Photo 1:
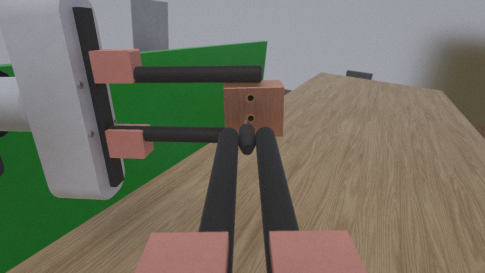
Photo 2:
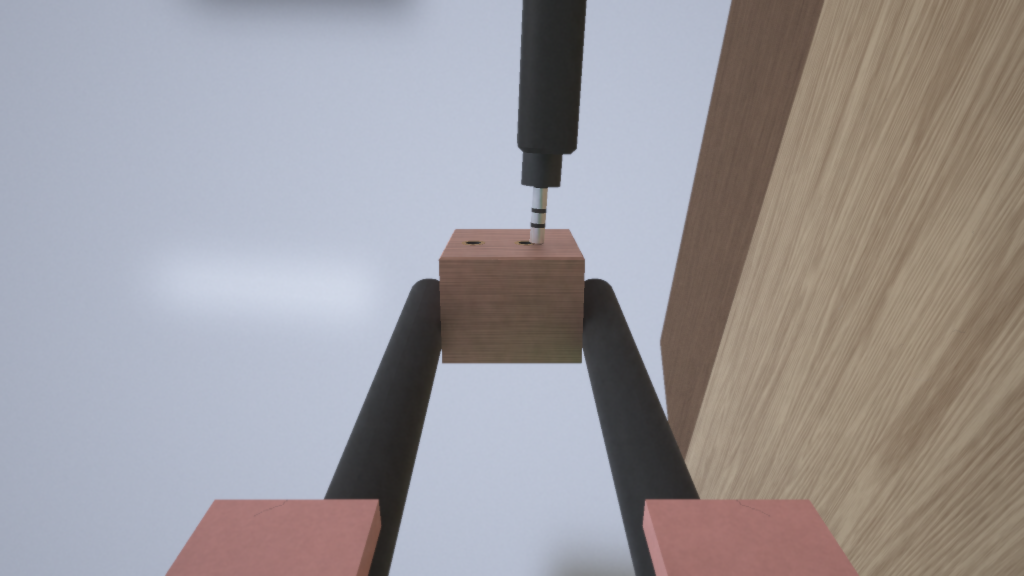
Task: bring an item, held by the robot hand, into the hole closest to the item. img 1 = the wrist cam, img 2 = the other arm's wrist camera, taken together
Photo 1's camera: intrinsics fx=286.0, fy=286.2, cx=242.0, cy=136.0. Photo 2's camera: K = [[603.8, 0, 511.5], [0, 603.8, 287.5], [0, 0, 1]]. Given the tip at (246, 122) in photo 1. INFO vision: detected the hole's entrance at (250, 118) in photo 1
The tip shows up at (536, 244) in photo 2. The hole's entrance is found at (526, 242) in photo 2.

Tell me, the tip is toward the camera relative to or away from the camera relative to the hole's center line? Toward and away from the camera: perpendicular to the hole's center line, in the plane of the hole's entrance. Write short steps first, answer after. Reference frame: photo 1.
Photo 1: tip at (246, 122), hole at (250, 118)
Photo 2: tip at (536, 244), hole at (526, 242)
Let g be the gap along the axis, d the offset away from photo 1's camera, and s the offset to the right in photo 1
s ≈ -2.6 mm
In photo 1 it looks 2.3 mm out along the axis: 0.29 g + 0.96 d + 0.02 s = 2.3
In photo 2 it looks -0.3 mm out along the axis: 0.98 g + 0.01 d + 0.19 s = -0.3
Solving: g = 0.2 mm, d = 2.4 mm
Answer: away
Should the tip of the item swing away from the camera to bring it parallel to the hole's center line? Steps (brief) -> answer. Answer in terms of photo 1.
If it were straight, the item would be seen about 18° from end-on
It's seen about 21° from end-on
Its back end leans 21 - 18 = 3° away from the camera, so its tip points toward the camera
Answer: yes
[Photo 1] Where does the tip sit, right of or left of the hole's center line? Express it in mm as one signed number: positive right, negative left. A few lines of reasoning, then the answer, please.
Tip at (246, 122), hole at (250, 118)
Gap along the axis ≈ 0.2 mm
Pushed straight in, it lands at (246, 122)
Its miss has a component of 4.2 px left
Scale that way ≈ 1.6 px/mm
Offset = 4.2 / 1.6 = 2.6 mm
Answer: -2.6
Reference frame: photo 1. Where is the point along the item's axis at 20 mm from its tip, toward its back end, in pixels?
(247, 135)
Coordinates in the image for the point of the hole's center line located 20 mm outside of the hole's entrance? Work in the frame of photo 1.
(251, 128)
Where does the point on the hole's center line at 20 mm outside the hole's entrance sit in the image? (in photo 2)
(526, 159)
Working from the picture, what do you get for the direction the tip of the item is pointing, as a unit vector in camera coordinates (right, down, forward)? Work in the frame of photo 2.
[-0.05, 0.96, 0.27]
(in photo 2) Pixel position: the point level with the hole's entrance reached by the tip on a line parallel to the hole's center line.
(536, 245)
